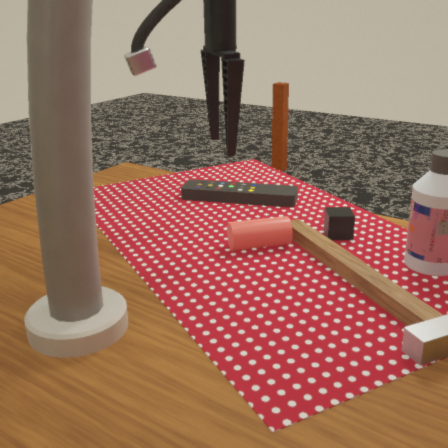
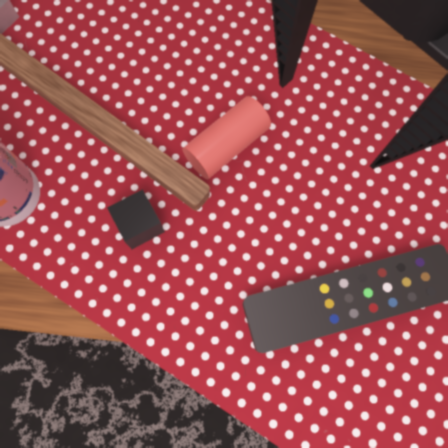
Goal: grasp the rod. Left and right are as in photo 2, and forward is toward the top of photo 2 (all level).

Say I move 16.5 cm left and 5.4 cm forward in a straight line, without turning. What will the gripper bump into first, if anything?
Nothing
